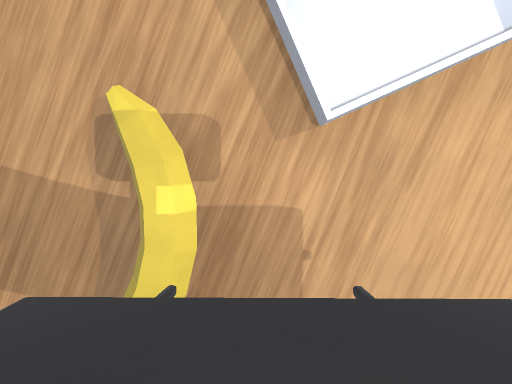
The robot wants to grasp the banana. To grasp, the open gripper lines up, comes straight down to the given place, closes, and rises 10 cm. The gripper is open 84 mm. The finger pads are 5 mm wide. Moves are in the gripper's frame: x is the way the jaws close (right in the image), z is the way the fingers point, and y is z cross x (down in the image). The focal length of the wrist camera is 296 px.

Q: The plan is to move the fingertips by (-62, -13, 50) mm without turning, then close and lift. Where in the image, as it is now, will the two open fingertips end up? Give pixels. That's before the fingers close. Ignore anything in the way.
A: (104, 238) and (233, 238)

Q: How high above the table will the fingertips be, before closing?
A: 8 mm

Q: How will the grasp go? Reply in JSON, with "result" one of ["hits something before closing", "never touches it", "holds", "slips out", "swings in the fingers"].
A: {"result": "holds"}

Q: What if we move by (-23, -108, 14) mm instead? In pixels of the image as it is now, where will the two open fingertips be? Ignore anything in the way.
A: (133, 68) and (301, 66)
